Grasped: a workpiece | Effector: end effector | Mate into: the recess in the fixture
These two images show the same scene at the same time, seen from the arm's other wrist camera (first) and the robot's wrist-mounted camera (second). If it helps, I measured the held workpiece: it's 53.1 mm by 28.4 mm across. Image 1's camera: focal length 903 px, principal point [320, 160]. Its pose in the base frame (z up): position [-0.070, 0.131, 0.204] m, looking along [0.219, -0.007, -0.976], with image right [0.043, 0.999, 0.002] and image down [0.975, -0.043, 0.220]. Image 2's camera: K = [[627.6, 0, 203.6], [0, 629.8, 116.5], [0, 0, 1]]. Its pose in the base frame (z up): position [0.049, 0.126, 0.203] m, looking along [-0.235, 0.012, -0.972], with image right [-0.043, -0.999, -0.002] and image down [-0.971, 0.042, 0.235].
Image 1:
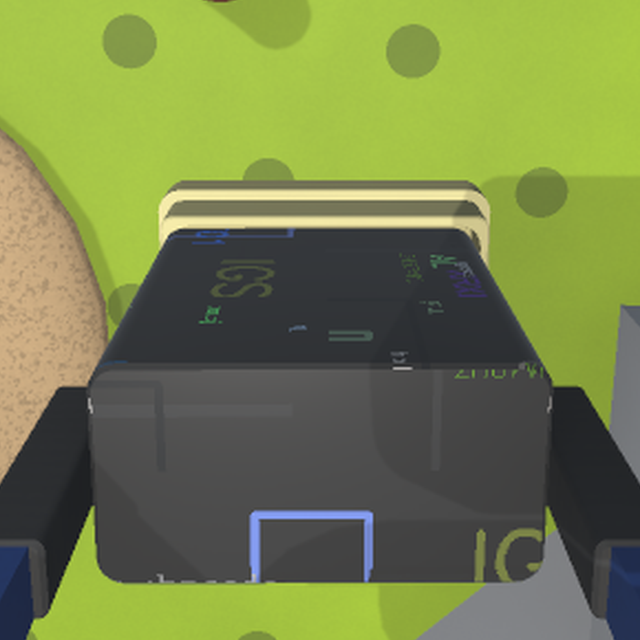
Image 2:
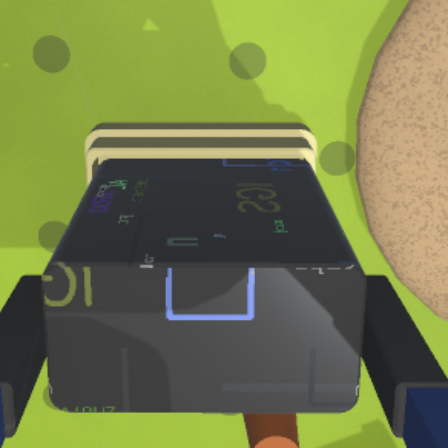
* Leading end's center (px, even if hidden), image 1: [318, 304]
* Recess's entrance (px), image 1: [324, 305]
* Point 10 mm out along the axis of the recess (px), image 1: [325, 327]
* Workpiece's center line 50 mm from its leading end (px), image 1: [320, 454]
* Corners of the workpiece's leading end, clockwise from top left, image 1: [167, 230], [469, 230], [463, 376], [172, 376]
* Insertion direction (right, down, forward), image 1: [0.00, -0.22, 0.98]
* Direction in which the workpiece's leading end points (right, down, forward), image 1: [-0.01, -0.21, 0.98]
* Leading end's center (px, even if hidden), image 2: [205, 211]
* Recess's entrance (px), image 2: [200, 210]
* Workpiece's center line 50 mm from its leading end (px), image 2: [203, 324]
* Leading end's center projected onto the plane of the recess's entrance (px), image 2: [205, 211]
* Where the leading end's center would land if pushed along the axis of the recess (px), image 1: [318, 303]

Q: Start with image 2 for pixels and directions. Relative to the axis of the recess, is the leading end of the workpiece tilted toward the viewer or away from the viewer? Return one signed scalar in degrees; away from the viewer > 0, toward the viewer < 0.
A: -1

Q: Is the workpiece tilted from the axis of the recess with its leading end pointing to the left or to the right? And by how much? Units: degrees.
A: 0°
